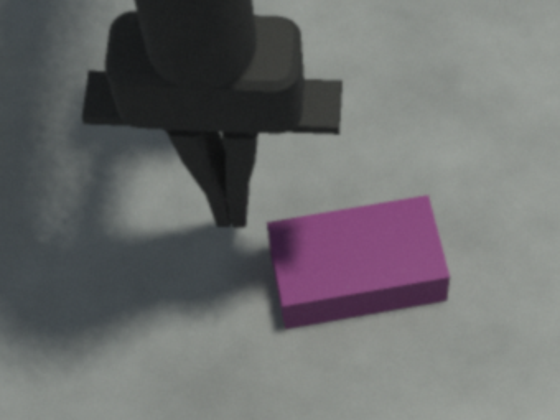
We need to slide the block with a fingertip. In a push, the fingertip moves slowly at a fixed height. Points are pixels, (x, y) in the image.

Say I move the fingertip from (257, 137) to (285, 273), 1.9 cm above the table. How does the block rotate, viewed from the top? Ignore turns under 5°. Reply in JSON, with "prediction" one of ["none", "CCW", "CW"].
{"prediction": "CCW"}
